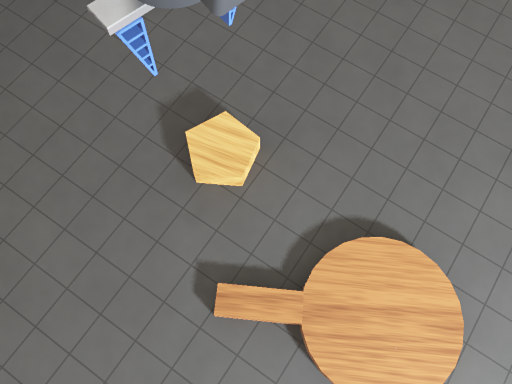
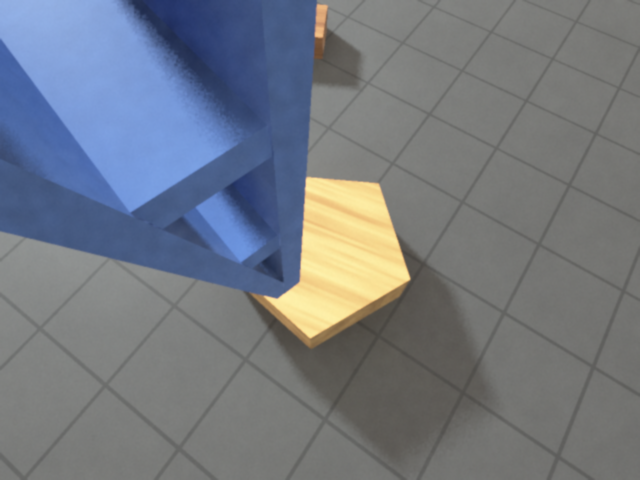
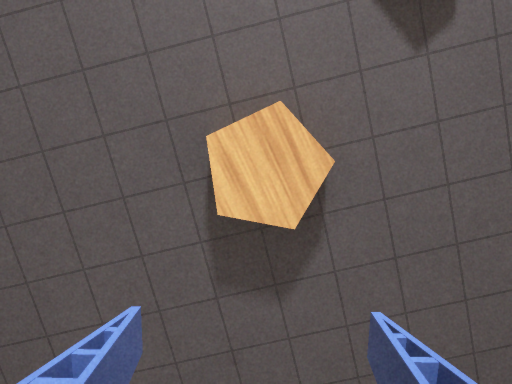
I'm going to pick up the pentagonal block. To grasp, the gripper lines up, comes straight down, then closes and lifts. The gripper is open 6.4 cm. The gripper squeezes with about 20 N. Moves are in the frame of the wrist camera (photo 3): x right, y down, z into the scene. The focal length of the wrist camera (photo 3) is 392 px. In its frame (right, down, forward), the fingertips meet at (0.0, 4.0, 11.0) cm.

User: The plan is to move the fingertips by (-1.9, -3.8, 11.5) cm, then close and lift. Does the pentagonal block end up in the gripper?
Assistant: No.

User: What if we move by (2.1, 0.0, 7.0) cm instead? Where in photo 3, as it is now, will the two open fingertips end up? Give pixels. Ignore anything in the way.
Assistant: (232, 276) and (370, 279)
